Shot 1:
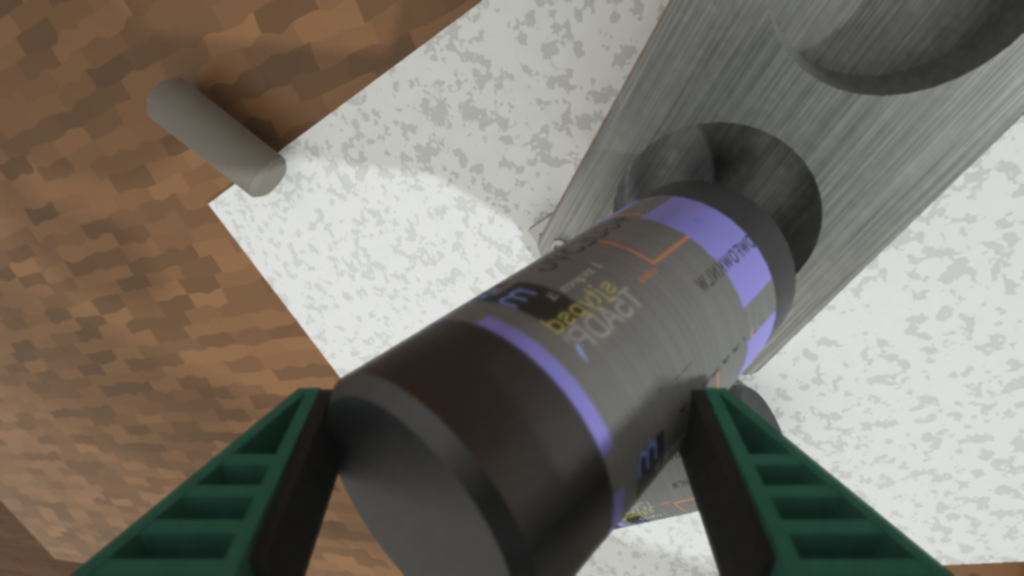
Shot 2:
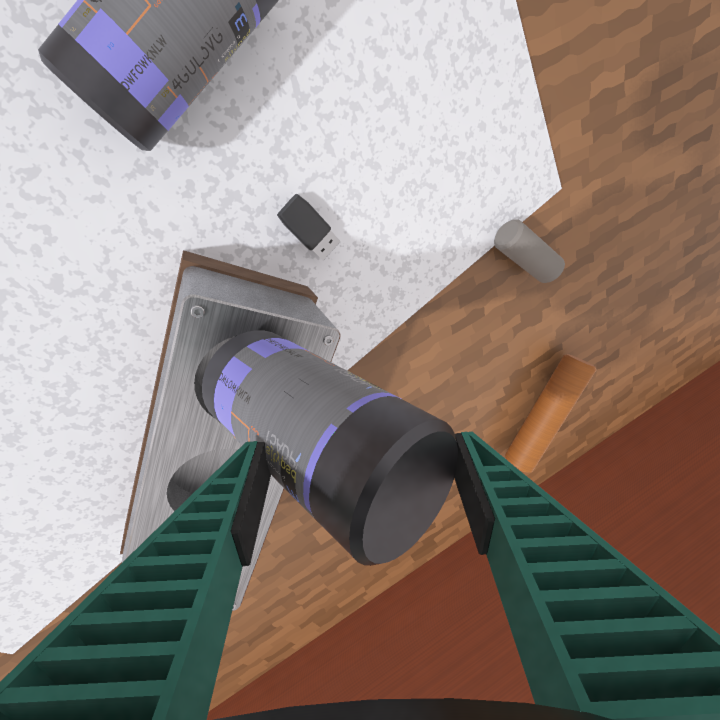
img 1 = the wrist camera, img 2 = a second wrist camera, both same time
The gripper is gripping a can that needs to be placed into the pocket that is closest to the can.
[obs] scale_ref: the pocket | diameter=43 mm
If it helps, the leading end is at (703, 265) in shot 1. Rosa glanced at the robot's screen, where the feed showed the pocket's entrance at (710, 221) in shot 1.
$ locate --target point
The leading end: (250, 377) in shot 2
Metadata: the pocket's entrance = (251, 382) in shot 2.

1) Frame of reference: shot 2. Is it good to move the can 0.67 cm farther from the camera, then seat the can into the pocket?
No. Tilt the can's rear end 20.6° left, pivoting on its leading end. Then make that move, and guide it straight in.
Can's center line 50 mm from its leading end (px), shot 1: (561, 387)
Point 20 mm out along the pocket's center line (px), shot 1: (702, 263)
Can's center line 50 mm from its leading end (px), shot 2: (333, 437)
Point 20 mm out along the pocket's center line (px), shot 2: (259, 408)
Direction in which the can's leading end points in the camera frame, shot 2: [-0.68, -0.32, 0.66]
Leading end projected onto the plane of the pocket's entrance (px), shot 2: (248, 368)
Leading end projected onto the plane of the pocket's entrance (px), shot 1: (707, 249)
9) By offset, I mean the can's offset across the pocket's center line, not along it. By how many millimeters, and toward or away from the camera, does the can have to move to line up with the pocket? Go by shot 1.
6.7 mm toward the camera.
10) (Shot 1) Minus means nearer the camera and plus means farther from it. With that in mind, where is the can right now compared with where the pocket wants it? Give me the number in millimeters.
+6.7 mm
